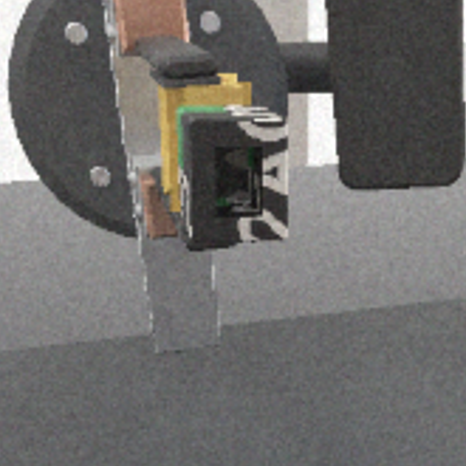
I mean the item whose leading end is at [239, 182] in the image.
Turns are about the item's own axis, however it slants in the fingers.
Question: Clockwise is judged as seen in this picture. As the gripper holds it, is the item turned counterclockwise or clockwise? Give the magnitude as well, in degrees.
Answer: Clockwise, 5°
